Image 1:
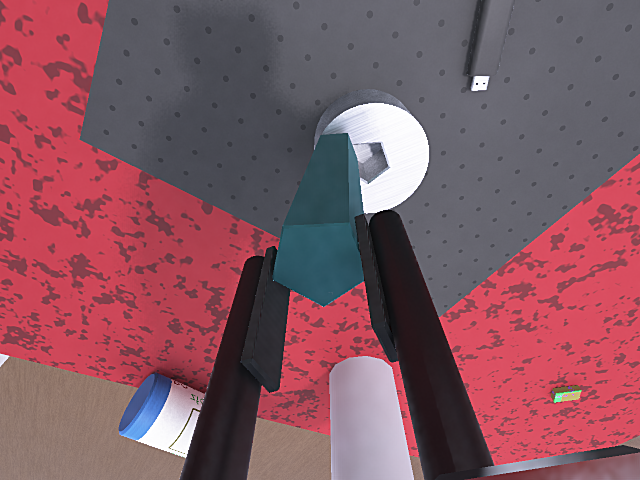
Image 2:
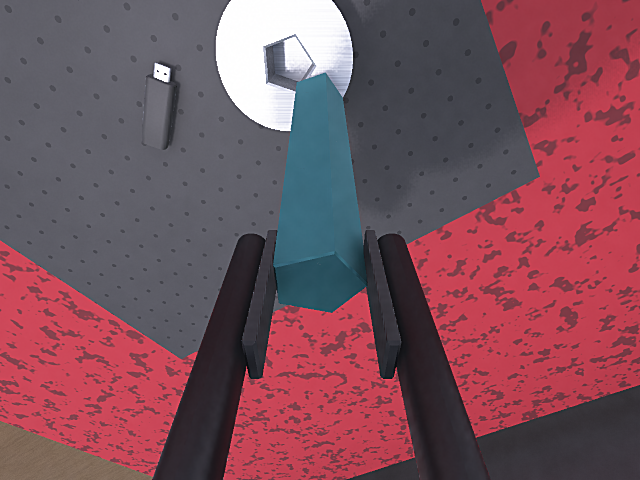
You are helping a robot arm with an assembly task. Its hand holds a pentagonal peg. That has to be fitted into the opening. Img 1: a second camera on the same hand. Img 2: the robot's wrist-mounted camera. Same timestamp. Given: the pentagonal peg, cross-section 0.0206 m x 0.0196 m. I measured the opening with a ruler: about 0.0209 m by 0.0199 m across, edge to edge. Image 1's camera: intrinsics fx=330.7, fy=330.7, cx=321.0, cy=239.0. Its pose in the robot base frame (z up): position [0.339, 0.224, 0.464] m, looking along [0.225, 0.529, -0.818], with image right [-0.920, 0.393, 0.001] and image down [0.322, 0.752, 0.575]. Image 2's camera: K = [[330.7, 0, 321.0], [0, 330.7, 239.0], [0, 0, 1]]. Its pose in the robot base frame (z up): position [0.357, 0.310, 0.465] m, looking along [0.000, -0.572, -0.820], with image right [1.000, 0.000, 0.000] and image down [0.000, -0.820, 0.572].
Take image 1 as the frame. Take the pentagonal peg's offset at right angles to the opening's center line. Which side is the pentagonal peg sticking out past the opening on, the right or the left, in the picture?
left
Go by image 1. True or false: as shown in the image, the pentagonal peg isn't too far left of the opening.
False
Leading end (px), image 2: [317, 97]
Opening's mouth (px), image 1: [367, 162]
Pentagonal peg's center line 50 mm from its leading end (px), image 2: [317, 156]
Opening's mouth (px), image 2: [287, 65]
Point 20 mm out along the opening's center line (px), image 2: [283, 73]
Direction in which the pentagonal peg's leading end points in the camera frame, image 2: [-0.01, -0.69, 0.72]
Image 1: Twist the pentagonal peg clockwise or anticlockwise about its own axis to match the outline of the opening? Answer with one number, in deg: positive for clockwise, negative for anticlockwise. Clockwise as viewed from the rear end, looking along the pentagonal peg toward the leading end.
0.0
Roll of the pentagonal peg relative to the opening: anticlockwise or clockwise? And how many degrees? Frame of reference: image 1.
0.0°
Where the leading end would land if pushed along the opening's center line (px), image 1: [335, 150]
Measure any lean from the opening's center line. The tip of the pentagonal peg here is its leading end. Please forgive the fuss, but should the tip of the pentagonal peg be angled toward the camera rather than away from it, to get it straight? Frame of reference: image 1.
Yes
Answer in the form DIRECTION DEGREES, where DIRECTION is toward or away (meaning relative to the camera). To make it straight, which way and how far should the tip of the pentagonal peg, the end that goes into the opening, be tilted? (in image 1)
toward 8.9
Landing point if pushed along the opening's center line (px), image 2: [317, 95]
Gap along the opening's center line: 3 mm
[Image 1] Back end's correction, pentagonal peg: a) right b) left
a
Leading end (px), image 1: [335, 152]
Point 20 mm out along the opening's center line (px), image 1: [372, 179]
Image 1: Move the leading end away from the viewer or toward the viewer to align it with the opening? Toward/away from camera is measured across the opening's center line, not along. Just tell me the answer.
Away
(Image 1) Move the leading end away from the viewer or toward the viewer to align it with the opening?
Away
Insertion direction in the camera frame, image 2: [0.00, -0.57, 0.82]
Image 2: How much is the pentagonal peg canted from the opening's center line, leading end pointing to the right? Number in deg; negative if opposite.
-0.5
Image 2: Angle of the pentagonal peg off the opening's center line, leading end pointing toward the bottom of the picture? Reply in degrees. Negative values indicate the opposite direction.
-9.1
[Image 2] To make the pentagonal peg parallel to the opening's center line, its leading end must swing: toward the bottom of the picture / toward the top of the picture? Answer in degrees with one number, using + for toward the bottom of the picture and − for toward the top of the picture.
9.1
